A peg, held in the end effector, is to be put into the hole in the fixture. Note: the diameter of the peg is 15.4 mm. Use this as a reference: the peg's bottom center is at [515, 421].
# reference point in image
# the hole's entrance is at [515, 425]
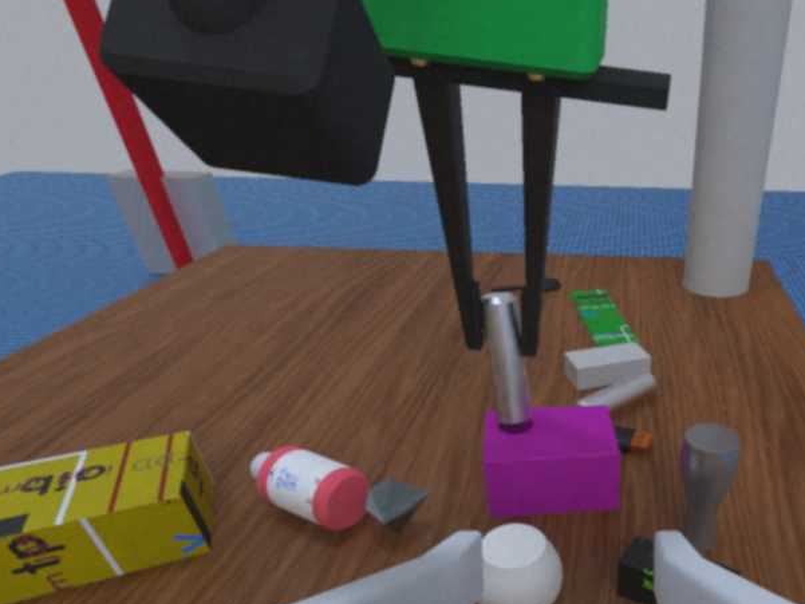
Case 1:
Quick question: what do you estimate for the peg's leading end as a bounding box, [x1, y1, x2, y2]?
[502, 416, 527, 426]

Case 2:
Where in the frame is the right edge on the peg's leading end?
[527, 419]

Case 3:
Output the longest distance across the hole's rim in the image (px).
35

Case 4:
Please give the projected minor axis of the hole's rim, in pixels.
18

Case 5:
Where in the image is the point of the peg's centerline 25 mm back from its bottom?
[507, 367]

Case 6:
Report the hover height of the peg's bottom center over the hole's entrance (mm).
2.1

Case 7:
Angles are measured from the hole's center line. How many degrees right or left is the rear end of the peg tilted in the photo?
3° left.

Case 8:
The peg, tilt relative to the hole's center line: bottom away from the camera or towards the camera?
towards

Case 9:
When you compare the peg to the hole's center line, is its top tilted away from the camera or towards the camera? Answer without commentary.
away
